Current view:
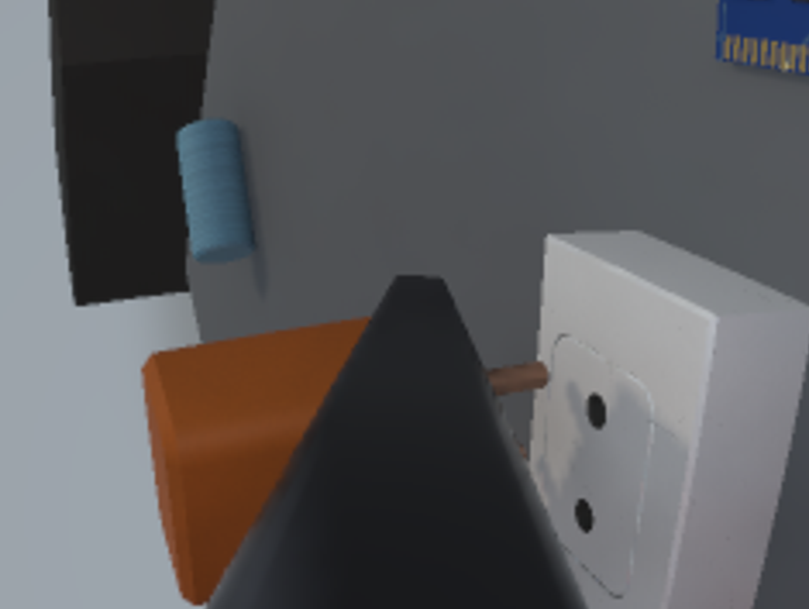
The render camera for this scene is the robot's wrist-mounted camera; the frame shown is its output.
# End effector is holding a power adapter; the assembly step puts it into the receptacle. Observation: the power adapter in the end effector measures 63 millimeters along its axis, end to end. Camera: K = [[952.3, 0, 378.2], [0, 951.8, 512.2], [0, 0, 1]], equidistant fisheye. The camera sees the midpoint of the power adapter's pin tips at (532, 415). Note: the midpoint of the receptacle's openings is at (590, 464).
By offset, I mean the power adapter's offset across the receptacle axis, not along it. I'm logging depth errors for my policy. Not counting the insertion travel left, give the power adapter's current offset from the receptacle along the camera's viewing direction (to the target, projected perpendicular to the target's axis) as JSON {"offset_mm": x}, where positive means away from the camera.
{"offset_mm": 10.9}

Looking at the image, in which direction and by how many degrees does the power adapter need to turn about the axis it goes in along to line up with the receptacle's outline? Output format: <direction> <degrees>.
counterclockwise 20.7

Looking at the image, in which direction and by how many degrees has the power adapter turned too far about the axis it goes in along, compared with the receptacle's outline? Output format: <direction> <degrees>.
clockwise 20.7

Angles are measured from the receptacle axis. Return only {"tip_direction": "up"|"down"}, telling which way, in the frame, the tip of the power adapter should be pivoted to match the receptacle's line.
{"tip_direction": "down"}

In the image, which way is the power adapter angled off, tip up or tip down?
Tip up

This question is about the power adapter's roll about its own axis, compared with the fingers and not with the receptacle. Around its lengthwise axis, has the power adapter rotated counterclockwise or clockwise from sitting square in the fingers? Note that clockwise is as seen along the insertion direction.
clockwise

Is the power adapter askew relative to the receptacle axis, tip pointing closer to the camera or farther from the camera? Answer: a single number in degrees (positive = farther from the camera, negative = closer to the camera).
-1.2

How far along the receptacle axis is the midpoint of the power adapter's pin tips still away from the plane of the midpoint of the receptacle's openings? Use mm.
3.3 mm

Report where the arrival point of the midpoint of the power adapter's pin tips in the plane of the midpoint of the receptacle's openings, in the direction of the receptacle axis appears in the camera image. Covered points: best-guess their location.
(549, 412)

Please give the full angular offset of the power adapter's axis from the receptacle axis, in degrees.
2.5°
